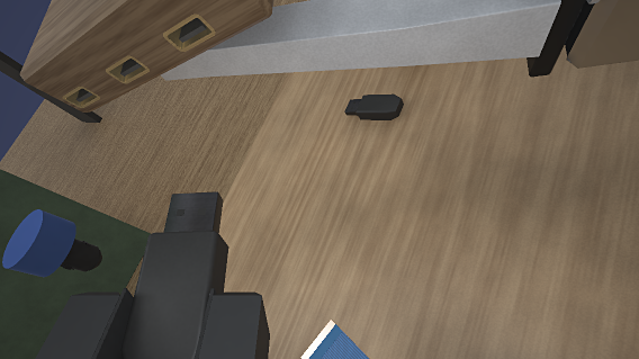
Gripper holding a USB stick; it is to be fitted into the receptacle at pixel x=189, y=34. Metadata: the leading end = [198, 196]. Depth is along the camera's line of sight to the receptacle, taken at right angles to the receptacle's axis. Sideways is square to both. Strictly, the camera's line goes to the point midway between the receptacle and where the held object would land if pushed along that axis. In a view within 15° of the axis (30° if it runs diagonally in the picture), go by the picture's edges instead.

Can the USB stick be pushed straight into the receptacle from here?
Not yet. Swing the USB stick's tail end 11° away from the camera, pivoting on its leading end. Turn it 27° counterclockwise, as seen from its tail end. Move the USB stick 10.5 mm left and 5.9 mm towards the camera. Then push it straight in.

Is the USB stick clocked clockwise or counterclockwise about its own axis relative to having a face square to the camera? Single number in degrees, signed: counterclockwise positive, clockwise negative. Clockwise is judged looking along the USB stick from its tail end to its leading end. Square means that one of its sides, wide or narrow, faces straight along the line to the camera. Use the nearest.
26

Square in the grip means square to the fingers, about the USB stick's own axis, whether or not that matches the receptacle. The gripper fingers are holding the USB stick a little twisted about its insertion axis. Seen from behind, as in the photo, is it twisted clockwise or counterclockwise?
Counterclockwise

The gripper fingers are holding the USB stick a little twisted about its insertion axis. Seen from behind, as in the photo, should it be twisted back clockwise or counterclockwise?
Clockwise

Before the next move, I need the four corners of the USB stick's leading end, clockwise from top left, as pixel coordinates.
[171, 193], [218, 191], [223, 200], [179, 202]

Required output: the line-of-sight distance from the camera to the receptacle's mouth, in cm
10.7 cm

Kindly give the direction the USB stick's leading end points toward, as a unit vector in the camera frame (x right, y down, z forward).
[-0.01, -0.88, 0.47]

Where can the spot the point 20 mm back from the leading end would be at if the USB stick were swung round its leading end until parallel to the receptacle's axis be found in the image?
[183, 274]

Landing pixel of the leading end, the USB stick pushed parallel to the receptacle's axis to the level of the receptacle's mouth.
[223, 62]

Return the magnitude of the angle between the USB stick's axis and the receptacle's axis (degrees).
11
